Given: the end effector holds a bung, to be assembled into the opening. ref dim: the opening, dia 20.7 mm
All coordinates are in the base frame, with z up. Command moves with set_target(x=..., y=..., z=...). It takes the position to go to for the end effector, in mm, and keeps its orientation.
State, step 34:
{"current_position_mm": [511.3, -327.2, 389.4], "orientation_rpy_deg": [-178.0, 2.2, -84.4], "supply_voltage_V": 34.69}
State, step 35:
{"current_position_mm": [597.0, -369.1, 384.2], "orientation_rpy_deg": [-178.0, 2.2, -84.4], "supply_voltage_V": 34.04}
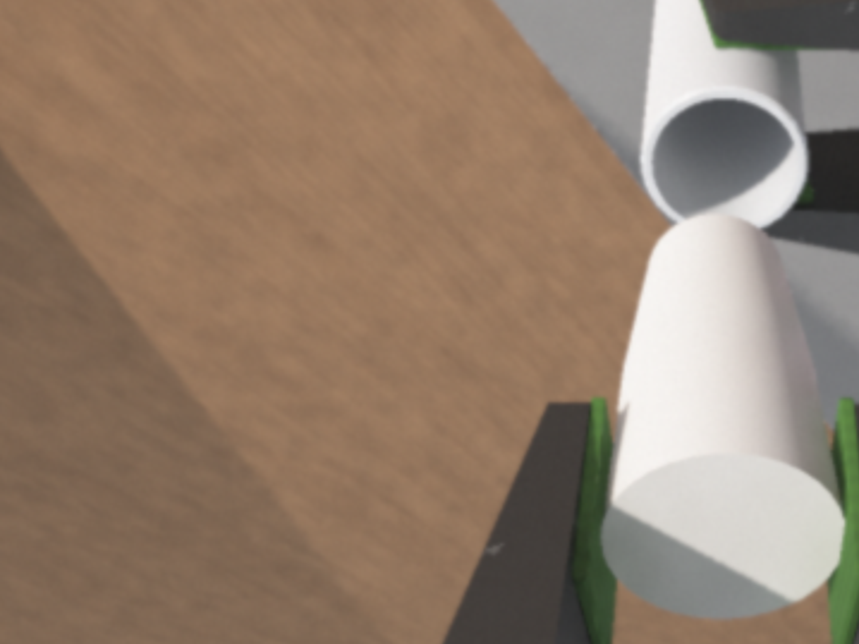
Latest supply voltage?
34.04 V

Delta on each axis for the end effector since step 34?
[85.7, -41.9, -5.2]

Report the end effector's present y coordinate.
-369.1
